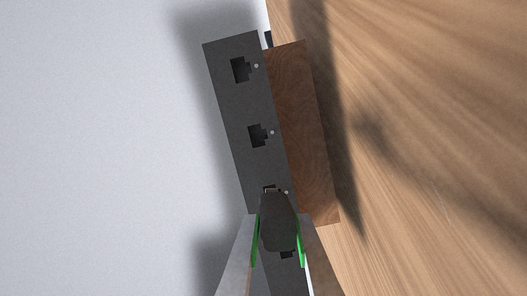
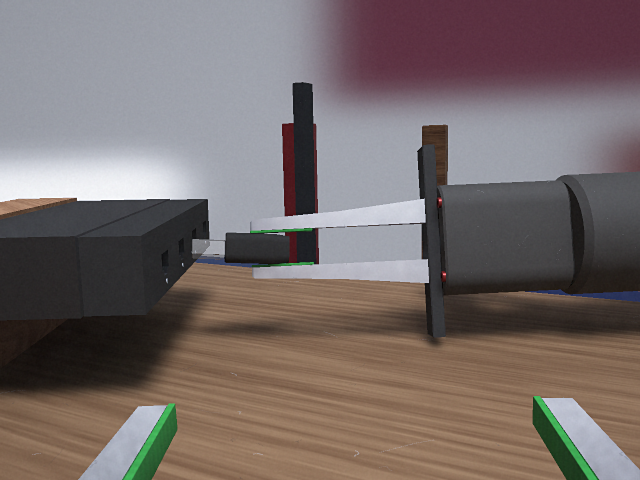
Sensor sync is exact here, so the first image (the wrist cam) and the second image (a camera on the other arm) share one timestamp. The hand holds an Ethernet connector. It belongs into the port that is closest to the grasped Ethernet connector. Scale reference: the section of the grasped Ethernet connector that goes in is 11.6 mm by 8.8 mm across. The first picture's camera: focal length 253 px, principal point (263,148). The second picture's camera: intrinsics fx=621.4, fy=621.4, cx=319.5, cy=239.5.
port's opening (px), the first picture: (271,195)
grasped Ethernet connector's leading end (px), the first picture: (271,198)
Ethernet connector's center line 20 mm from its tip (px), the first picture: (274,210)
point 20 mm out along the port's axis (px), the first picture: (272,211)
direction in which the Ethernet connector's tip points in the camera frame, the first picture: [-0.03, -0.09, 1.00]
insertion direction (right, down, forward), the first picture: [0.01, -0.21, 0.98]
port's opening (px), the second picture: (181,247)
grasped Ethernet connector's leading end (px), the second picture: (192,246)
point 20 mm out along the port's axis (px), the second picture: (224,245)
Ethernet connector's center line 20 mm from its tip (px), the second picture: (235,248)
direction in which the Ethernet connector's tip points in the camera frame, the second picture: [-0.99, -0.03, -0.15]
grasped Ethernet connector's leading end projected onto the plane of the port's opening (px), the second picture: (181,246)
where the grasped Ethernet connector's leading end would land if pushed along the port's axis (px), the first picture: (271,194)
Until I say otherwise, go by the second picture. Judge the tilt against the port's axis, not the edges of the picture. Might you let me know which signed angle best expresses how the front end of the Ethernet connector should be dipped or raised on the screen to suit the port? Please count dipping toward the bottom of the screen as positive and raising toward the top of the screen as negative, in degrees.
+3°
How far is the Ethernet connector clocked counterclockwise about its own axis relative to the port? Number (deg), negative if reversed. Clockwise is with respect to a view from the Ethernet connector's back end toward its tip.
-11
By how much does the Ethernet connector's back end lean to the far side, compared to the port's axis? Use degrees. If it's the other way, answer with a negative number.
7
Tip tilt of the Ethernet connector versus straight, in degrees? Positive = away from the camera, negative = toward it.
-7°
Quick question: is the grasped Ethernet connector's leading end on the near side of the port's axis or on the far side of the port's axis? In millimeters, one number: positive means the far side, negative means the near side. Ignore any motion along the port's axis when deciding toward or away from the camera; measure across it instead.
0.3
